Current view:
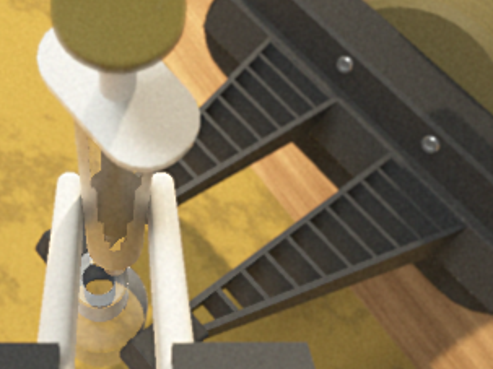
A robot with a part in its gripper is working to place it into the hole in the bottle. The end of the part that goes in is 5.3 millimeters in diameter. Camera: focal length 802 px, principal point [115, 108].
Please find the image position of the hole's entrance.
[98, 278]
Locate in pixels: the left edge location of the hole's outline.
[82, 278]
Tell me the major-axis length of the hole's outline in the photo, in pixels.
33
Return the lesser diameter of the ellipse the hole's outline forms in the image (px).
33
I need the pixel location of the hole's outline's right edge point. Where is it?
[115, 278]
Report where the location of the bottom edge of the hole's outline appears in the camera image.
[98, 295]
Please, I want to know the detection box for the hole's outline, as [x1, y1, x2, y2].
[82, 262, 115, 295]
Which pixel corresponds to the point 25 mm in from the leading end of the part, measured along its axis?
[115, 225]
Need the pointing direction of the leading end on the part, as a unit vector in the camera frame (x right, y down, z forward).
[0.00, 0.42, 0.91]
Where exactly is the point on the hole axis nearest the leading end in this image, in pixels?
[98, 276]
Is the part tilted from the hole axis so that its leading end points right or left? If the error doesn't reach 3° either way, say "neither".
neither
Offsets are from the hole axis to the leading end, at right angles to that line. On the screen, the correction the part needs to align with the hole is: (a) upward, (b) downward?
(b) downward
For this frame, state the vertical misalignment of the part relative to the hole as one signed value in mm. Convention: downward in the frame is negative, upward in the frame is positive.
+2.2 mm
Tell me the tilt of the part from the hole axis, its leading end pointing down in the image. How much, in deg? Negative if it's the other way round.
-1
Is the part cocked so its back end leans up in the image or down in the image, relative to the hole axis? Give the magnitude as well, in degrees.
1° down
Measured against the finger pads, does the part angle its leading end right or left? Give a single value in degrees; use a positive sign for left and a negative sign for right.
0
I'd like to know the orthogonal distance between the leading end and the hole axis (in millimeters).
3.7
